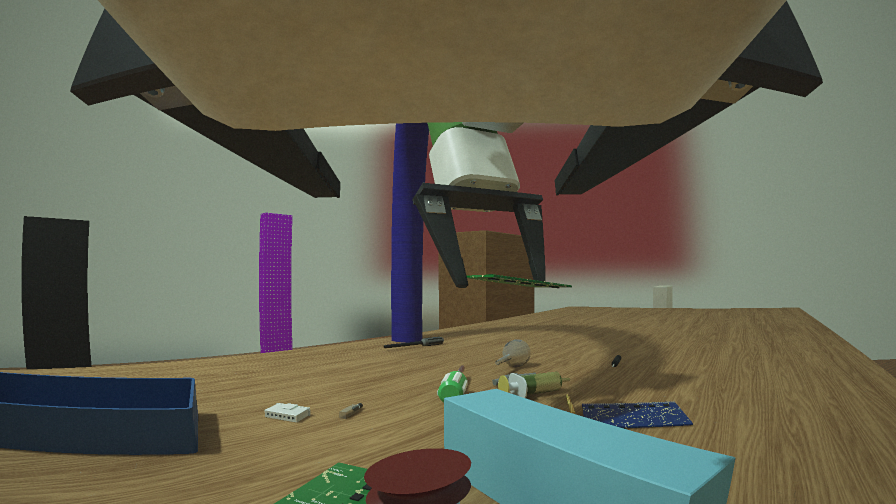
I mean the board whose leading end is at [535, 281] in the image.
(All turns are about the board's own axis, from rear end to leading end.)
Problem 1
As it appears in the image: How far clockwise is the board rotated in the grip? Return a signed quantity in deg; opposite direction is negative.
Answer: 7
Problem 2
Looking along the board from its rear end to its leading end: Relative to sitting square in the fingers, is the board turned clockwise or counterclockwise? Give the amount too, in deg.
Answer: counterclockwise, 7 degrees
